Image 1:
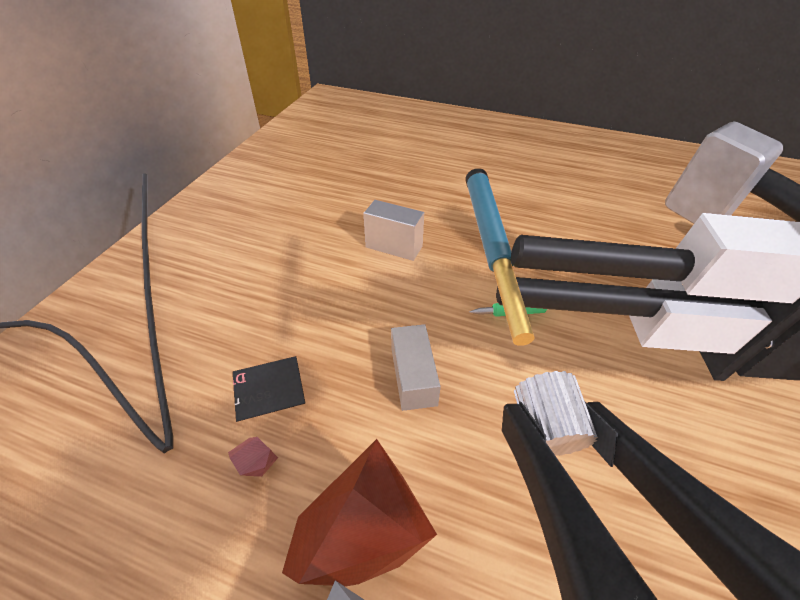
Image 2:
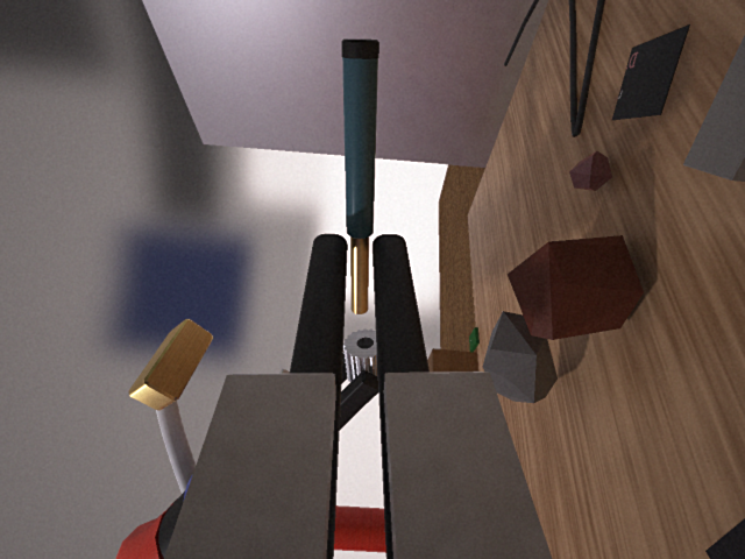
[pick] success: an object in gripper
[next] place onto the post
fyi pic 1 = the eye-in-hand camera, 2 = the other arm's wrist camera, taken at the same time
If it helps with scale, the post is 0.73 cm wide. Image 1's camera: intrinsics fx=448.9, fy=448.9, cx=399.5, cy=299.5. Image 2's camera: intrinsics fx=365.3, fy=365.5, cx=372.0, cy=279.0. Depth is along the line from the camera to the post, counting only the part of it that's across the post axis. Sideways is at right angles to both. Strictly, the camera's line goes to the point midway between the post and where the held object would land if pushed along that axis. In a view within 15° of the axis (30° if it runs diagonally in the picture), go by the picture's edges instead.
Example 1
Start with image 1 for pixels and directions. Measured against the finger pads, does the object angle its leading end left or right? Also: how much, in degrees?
3° left

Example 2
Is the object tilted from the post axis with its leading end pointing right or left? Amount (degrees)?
1° left

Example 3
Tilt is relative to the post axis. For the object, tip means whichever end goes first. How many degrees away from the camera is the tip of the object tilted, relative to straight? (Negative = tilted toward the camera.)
-5°

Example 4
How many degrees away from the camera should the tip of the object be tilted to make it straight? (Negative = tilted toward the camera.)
5°

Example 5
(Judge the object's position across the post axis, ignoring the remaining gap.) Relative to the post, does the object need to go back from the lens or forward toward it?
Forward toward the lens, 3.9 mm.

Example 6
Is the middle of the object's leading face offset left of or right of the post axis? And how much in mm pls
2.2 mm right

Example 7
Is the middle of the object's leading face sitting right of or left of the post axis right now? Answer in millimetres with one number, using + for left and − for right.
-2.2

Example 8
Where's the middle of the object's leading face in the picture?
[544, 385]

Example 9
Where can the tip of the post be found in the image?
[523, 339]

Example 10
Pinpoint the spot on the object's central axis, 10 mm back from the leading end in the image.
[553, 415]

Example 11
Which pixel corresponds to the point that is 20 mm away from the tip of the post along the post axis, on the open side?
[538, 391]

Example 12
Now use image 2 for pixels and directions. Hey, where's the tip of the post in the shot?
[359, 308]

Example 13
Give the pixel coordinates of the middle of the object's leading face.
[365, 342]

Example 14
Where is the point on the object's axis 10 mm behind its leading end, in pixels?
[366, 359]

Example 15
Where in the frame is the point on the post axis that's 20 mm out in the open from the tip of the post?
[359, 343]

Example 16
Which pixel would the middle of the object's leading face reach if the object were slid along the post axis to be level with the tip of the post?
[365, 314]

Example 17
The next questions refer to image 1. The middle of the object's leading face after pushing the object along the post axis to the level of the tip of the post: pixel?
[531, 343]

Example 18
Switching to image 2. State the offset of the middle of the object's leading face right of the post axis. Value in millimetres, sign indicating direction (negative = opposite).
2.5
